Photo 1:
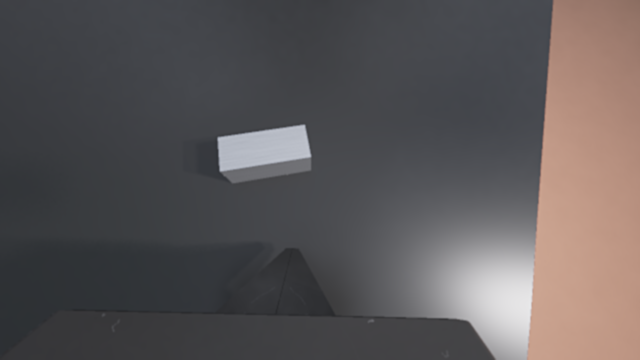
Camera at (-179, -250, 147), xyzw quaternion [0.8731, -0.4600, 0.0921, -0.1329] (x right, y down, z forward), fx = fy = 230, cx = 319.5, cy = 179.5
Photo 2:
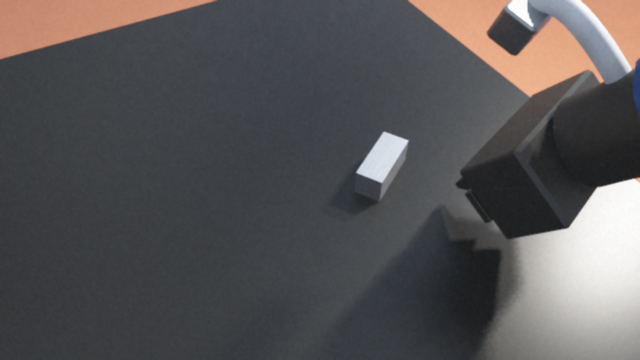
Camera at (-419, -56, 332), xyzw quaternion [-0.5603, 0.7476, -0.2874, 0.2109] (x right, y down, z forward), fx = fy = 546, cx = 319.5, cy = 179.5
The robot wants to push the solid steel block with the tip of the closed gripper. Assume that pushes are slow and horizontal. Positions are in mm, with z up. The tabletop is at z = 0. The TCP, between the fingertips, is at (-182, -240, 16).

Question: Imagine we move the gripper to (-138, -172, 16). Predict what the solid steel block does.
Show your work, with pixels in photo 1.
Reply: The push goes from (292, 250) to (246, 129).
In photo 1, it goes mostly up.
The center of mass is at (267, 155). Projected to the push's height, it's at (266, 151).
The push's line passes left of the center of mass.
Pushing up, left of the center of mass, turns it clockwise.
Answer: It slides, and turns clockwise by about 55° (seen from above).
